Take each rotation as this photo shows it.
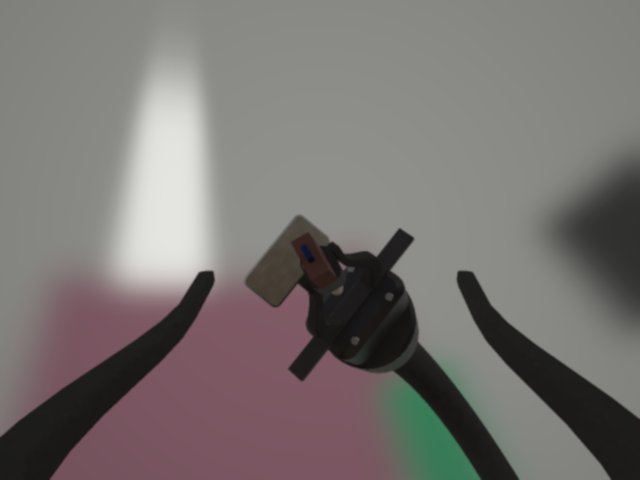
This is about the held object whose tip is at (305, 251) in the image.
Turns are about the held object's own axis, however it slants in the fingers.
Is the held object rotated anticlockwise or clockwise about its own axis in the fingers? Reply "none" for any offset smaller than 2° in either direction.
Clockwise
